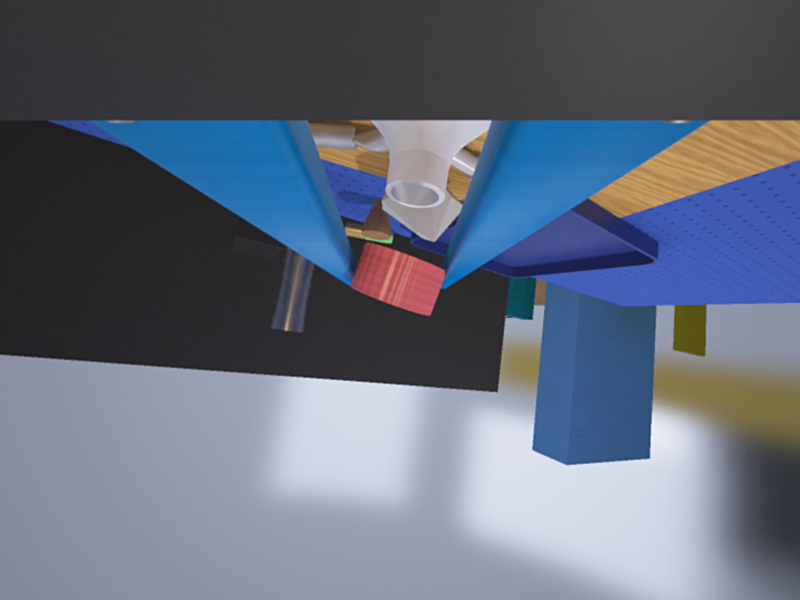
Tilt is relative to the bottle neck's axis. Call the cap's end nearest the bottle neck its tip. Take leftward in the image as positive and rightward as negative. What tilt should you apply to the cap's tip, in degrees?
12°
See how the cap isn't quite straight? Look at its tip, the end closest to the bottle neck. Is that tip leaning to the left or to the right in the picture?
Right
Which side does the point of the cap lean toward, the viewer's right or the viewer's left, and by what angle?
The viewer's right, 12°
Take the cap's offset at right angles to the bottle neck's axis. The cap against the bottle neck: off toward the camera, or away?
toward the camera
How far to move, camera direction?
2 mm away from the camera.
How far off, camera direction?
2 mm too close to the camera.
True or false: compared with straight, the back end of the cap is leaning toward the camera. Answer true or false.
false
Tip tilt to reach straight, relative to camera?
11° away from the camera.
